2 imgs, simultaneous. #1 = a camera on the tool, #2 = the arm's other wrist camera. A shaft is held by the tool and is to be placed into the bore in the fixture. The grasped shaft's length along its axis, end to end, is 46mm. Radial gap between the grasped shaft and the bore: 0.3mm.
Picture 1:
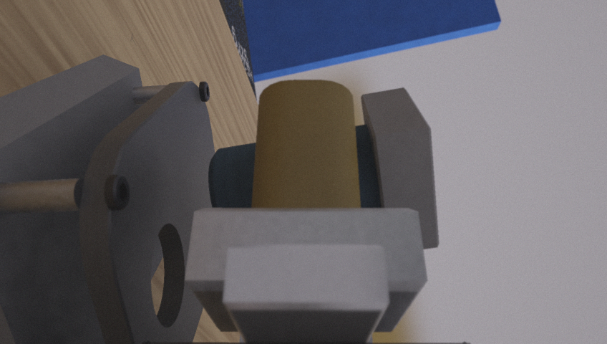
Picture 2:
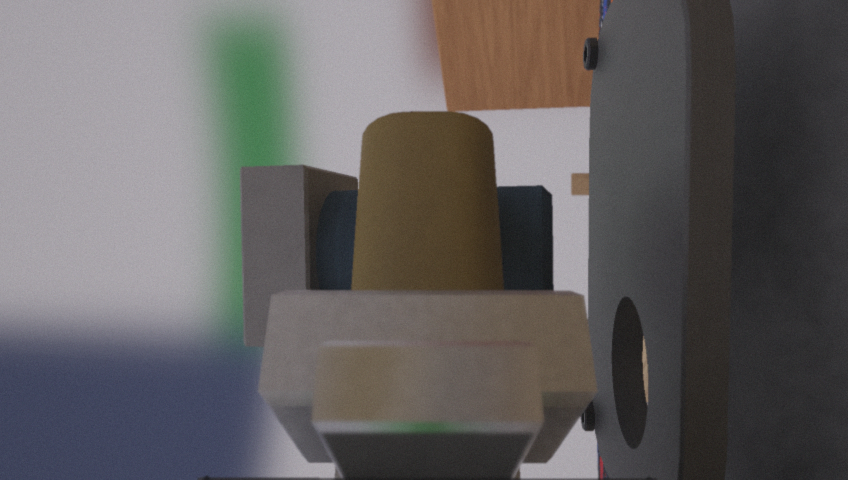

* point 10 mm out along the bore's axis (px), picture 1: (217, 272)
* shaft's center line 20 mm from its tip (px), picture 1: (306, 180)
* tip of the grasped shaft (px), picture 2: (552, 250)
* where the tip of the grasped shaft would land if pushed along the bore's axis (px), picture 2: (613, 250)
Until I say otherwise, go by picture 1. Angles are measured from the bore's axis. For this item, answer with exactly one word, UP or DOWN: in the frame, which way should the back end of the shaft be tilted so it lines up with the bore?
DOWN
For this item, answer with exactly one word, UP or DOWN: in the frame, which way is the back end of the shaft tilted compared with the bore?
UP
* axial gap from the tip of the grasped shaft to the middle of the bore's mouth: 9.3 mm
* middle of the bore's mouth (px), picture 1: (169, 274)
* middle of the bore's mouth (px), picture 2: (627, 371)
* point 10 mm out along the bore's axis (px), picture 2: (556, 370)
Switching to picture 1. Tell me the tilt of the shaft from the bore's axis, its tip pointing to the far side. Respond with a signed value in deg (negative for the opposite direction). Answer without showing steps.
4.1
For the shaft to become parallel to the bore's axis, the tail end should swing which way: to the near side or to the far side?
far side
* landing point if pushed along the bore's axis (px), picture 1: (181, 195)
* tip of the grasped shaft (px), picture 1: (221, 193)
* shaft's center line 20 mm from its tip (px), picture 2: (426, 251)
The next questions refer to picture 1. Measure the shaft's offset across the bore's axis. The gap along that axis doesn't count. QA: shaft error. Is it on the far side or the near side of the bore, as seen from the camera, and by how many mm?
Far side, 9.0 mm
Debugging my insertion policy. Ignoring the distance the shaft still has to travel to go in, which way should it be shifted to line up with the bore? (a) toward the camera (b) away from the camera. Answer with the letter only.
a
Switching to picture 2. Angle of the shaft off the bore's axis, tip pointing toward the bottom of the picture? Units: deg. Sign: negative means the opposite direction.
0.3
